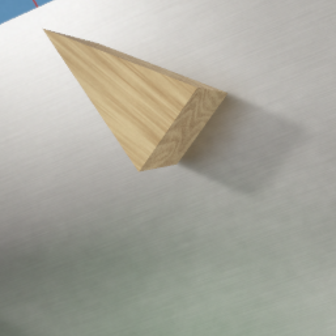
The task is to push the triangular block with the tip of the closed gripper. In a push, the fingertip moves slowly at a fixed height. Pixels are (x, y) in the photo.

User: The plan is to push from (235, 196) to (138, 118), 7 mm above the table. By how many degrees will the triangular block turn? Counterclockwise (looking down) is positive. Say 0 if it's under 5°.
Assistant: -52
